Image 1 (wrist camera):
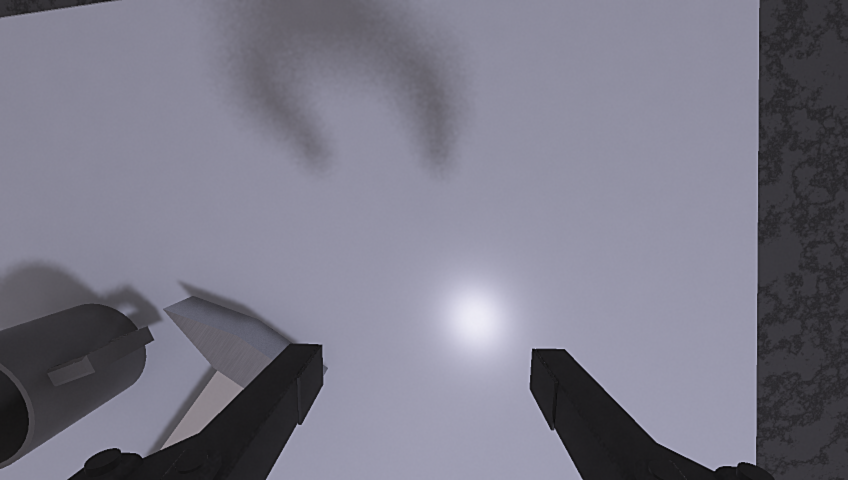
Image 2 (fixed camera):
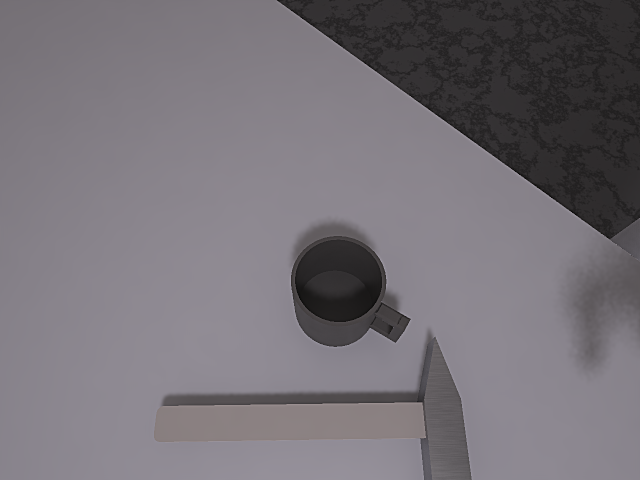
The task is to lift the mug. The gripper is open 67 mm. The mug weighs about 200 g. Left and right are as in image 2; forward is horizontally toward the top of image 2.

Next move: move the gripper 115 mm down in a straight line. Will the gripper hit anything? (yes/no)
no
